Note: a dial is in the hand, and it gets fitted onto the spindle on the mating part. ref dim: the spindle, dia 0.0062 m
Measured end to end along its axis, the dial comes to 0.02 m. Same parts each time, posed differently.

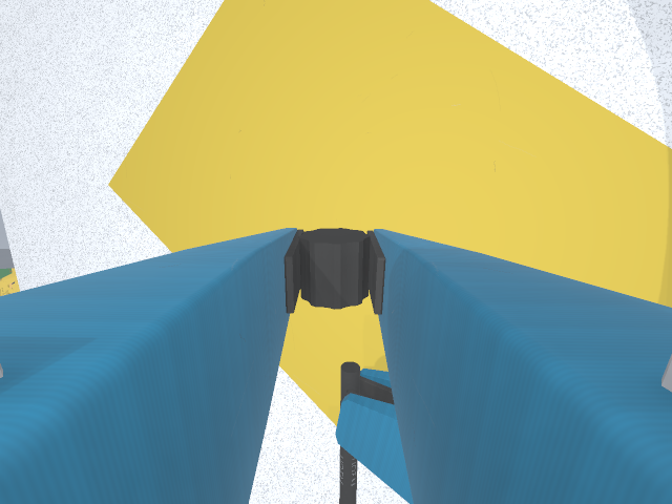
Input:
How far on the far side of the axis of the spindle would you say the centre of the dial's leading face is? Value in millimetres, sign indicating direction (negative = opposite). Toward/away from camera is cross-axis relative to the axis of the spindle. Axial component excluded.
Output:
+7

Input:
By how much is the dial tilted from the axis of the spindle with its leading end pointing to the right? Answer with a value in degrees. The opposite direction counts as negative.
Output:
0
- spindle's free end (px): (350, 367)

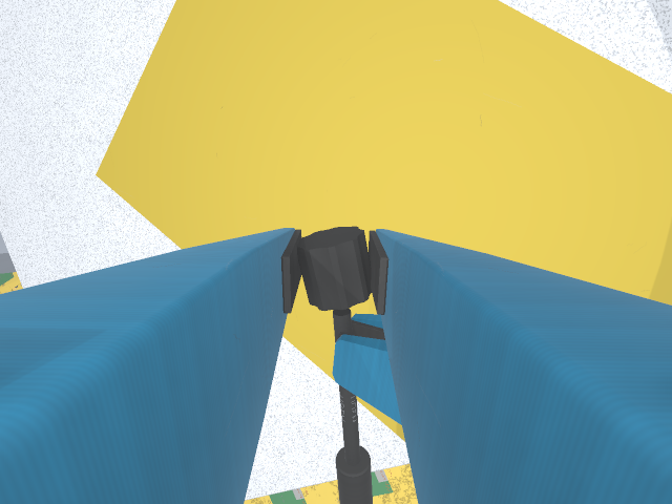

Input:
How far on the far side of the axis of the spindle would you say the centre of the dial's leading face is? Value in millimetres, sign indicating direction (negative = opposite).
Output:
-1

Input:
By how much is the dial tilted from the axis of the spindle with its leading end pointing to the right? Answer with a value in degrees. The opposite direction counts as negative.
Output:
+7
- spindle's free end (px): (341, 311)

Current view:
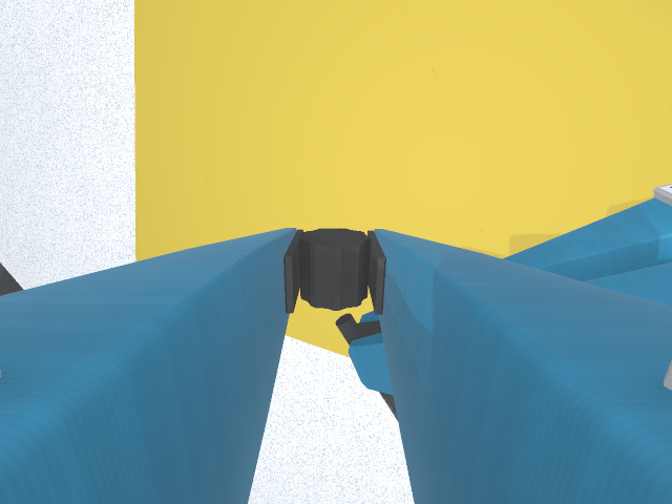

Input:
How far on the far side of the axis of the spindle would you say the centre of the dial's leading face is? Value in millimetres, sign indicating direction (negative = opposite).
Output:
0

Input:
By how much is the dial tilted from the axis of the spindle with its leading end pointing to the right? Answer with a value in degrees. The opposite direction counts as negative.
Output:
-29
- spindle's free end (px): (343, 319)

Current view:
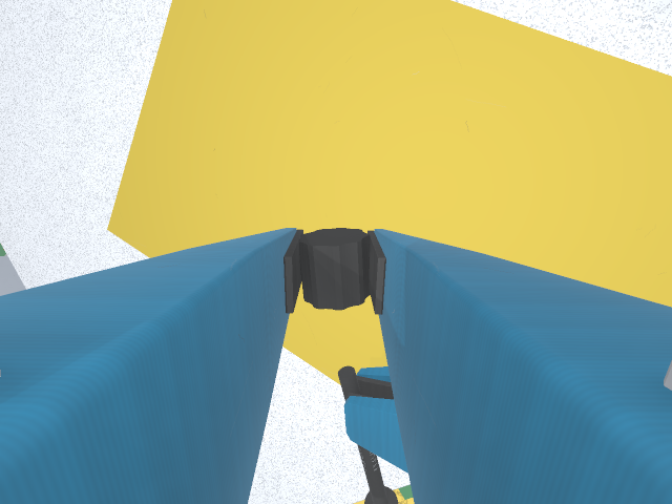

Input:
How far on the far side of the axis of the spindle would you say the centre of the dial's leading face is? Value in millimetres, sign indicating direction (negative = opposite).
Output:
+1

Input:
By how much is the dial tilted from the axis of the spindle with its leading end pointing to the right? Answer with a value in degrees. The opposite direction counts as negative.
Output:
-9
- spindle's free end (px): (346, 371)
